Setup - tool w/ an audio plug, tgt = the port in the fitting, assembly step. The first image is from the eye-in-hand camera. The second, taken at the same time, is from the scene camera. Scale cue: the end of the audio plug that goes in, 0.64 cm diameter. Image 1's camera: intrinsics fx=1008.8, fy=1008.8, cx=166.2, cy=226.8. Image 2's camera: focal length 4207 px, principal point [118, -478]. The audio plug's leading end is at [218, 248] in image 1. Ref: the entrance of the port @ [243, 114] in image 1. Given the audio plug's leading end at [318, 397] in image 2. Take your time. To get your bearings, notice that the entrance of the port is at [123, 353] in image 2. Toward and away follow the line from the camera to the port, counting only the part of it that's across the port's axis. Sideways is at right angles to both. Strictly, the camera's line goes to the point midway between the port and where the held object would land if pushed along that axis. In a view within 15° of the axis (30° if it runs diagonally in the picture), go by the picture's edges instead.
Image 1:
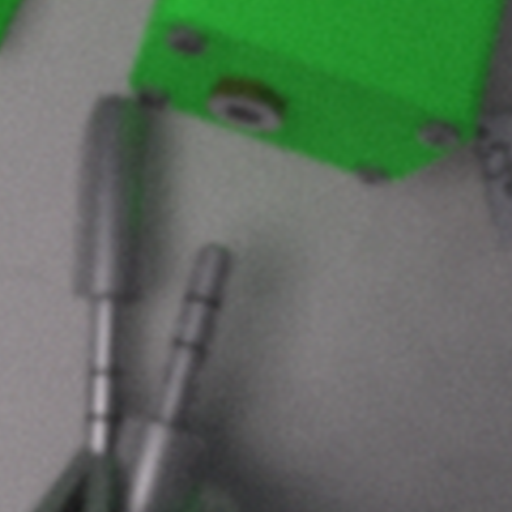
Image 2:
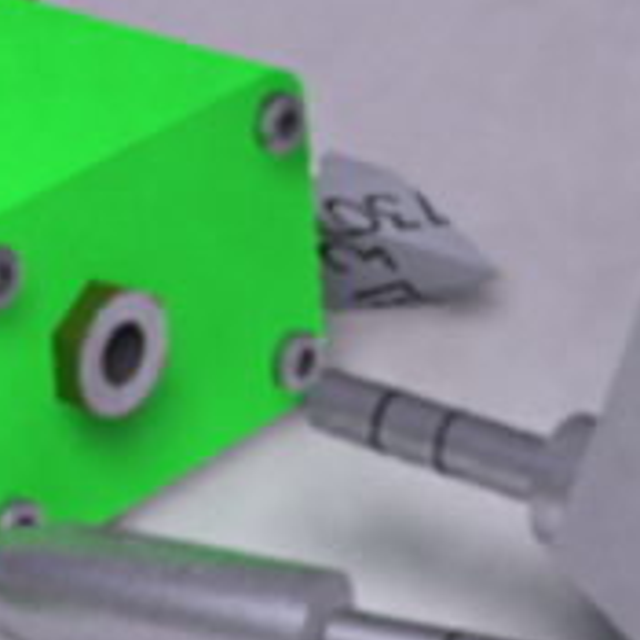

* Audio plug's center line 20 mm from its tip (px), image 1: [184, 366]
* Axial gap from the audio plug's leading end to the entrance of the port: 23.8 mm
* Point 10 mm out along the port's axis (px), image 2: [198, 379]
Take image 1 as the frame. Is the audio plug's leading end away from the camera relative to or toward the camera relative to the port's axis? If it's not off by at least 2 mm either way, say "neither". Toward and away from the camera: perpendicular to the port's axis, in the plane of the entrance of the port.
neither
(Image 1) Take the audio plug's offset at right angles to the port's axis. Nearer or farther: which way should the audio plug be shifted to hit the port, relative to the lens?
Farther
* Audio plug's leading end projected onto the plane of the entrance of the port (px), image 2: [136, 335]
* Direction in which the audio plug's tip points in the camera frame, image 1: [0.28, -0.92, 0.25]
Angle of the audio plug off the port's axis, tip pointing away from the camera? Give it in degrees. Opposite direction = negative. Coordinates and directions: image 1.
0.5
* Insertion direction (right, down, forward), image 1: [0.28, -0.93, 0.25]
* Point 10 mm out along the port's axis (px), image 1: [227, 168]
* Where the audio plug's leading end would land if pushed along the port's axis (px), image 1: [257, 116]
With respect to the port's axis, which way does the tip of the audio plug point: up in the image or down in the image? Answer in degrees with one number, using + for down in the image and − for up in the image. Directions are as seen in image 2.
0.3
